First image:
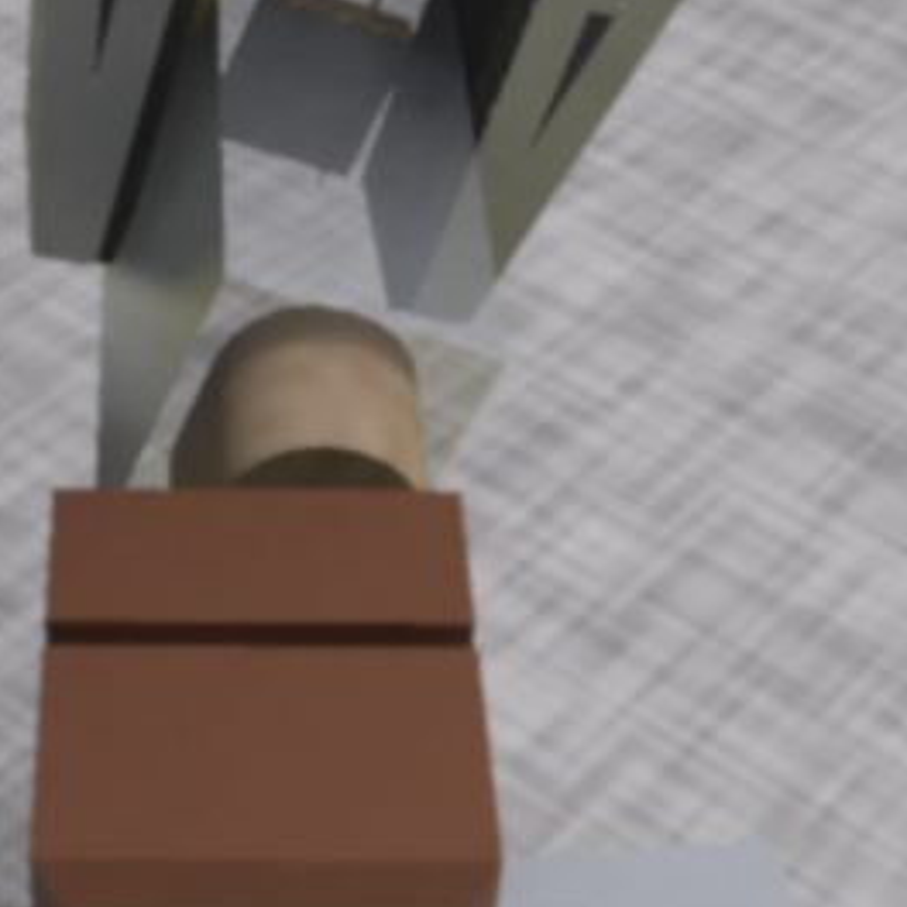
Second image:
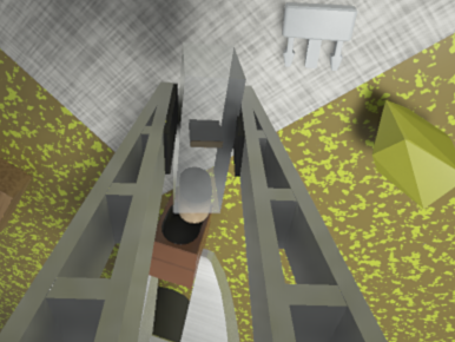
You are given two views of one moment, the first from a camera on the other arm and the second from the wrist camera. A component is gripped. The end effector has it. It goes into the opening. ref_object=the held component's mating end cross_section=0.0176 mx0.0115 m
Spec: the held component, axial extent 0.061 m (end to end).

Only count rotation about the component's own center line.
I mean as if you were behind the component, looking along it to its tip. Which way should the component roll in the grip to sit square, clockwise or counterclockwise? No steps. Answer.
clockwise
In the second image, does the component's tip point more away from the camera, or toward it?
away
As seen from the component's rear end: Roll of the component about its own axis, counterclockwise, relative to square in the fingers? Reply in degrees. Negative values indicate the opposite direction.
6
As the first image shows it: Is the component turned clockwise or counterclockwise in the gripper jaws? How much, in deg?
clockwise, 6 deg
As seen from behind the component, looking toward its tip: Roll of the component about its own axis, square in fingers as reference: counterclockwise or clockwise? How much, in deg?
counterclockwise, 6 deg
